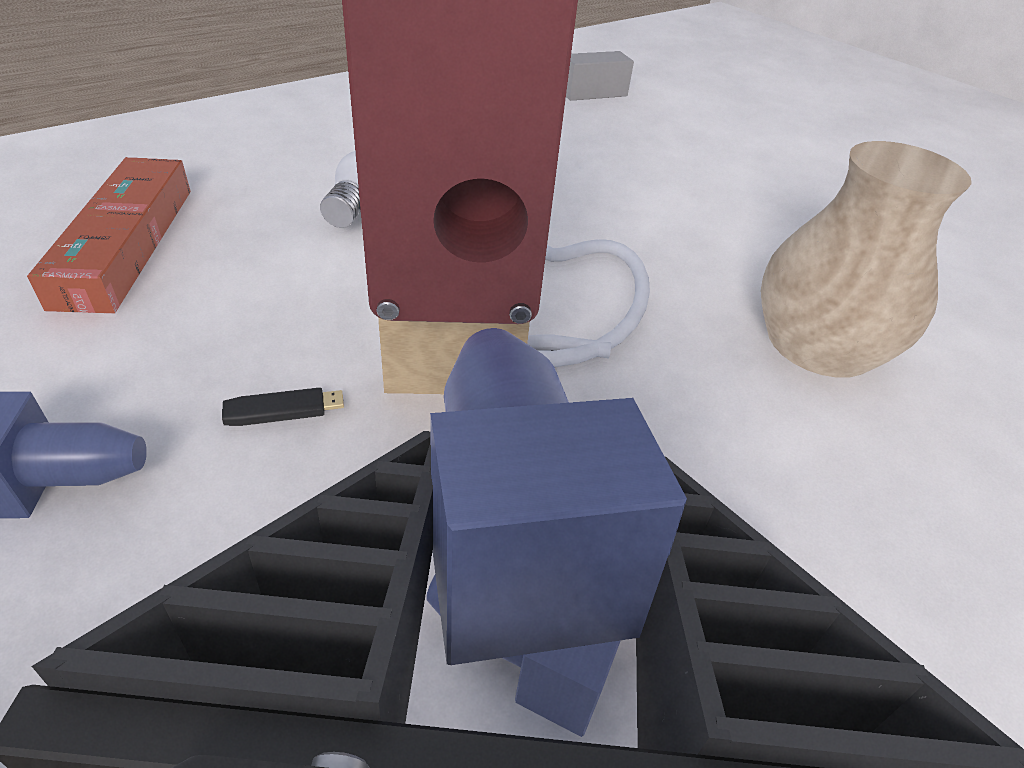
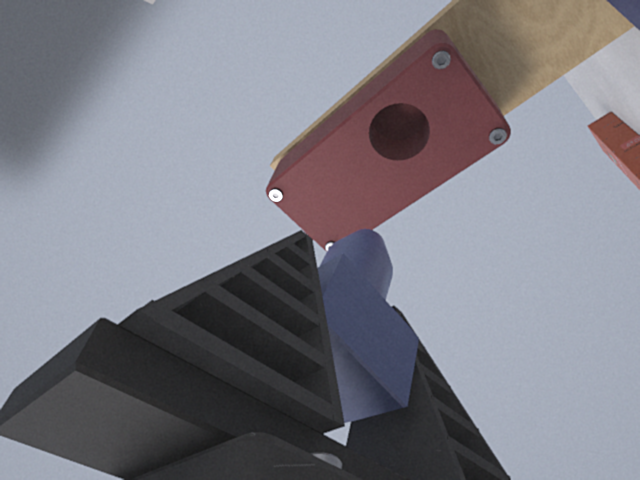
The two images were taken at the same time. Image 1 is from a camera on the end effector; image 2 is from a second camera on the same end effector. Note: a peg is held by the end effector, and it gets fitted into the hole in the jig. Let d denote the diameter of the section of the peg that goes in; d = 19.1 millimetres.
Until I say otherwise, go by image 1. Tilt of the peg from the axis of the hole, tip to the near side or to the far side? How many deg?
6 degrees to the far side
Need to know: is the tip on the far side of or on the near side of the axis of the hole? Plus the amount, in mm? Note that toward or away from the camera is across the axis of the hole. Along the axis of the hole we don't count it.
12 mm to the near side
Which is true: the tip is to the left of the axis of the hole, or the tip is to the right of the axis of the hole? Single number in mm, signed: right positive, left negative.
1
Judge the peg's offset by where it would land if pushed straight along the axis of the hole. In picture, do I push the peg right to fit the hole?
No
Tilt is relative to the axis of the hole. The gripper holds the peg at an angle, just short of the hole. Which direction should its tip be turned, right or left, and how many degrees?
Right, 8 degrees
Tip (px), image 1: [490, 352]
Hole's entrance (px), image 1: [480, 222]
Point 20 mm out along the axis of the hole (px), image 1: [482, 266]
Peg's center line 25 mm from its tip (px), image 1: [518, 448]
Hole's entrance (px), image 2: [399, 133]
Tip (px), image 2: [367, 243]
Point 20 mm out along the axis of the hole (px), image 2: [399, 154]
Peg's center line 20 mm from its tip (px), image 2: [350, 286]
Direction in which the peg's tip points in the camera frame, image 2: [0.30, -0.53, 0.79]
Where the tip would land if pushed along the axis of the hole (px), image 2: [375, 150]
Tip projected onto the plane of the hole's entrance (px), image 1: [483, 178]
